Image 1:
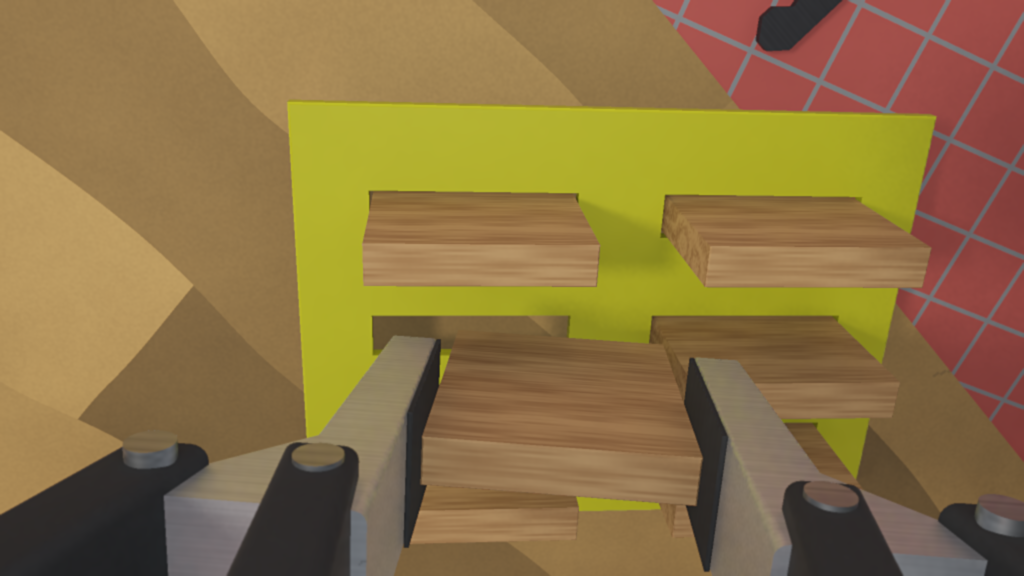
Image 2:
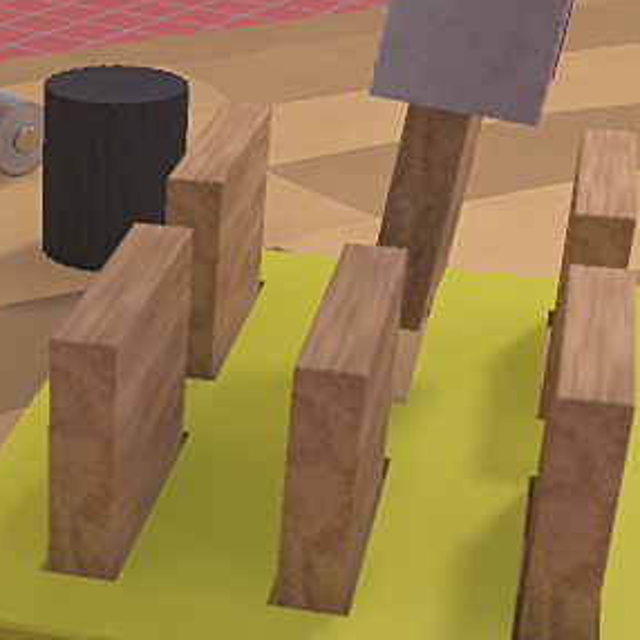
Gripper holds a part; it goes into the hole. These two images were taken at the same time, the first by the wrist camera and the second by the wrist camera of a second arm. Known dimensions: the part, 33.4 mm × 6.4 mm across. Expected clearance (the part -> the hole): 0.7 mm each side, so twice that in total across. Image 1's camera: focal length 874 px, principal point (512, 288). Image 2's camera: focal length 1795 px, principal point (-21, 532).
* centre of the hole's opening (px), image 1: (471, 335)
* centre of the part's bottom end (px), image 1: (558, 355)
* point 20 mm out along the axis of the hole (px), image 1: (477, 390)
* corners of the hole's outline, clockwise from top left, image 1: (371, 315), (570, 315), (567, 354), (372, 355)
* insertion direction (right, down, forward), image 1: [-0.08, -0.38, 0.92]
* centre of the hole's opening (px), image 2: (389, 344)
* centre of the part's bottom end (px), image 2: (405, 292)
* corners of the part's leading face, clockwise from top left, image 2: (394, 258), (446, 268), (418, 333), (359, 320)
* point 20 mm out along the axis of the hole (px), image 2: (405, 189)
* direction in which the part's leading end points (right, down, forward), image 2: [-0.14, 0.91, 0.39]
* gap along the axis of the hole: 12 mm
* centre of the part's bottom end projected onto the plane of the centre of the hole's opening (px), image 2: (394, 389)
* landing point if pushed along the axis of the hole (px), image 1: (549, 324)

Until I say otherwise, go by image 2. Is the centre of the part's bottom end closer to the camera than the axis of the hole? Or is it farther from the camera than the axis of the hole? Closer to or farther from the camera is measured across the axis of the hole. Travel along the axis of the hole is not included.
closer

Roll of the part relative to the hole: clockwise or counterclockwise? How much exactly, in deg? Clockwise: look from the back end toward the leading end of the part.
clockwise, 1°

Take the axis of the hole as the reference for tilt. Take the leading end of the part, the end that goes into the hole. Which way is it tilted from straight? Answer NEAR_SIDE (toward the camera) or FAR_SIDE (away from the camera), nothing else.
NEAR_SIDE

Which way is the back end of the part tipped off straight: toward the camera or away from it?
The back end is tipped away from the camera.

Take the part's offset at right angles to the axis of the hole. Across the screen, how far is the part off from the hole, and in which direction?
1 mm to the right
